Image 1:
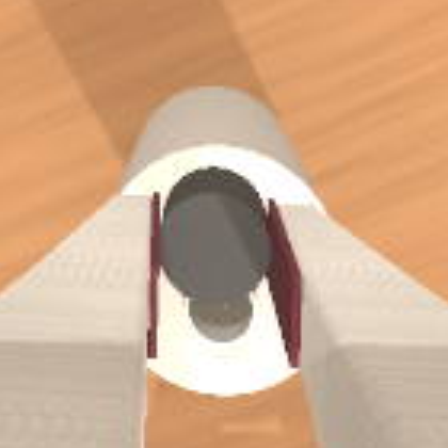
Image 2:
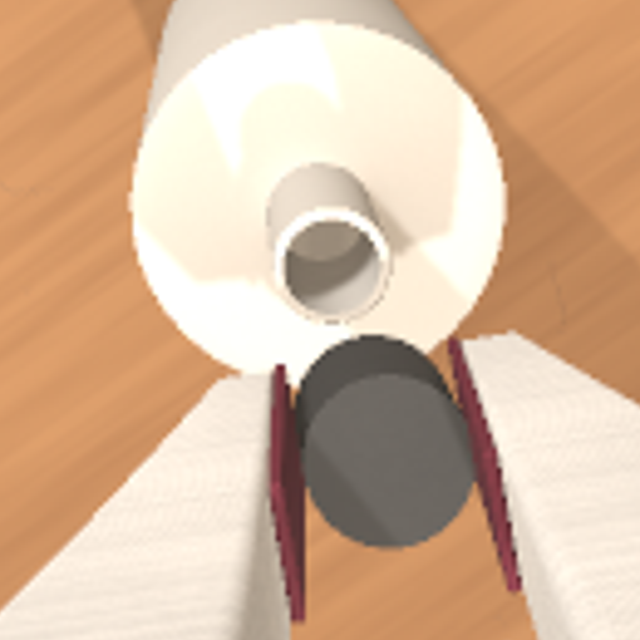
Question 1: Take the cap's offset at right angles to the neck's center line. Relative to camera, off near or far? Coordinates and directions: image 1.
Near
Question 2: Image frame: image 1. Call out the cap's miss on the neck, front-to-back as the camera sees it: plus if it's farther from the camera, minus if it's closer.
-14.1 mm
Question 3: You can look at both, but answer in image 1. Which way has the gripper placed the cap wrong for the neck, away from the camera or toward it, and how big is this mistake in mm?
Toward the camera, 14.1 mm.
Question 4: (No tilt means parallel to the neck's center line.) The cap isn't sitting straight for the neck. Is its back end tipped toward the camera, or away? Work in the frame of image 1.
Away
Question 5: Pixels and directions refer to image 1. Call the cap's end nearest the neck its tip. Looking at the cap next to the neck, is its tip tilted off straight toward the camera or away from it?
Its tip is tilted off toward the camera.
